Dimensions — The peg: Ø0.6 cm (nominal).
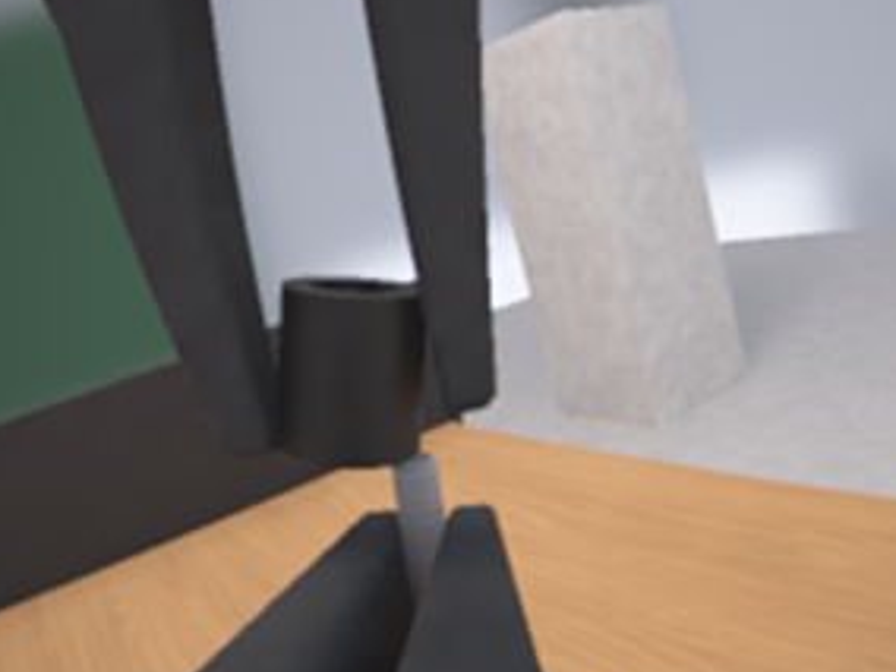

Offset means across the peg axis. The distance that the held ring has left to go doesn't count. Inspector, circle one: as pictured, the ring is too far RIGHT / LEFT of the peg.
Left

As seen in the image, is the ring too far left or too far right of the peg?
Too far left

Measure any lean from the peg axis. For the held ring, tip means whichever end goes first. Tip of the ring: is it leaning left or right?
Left.
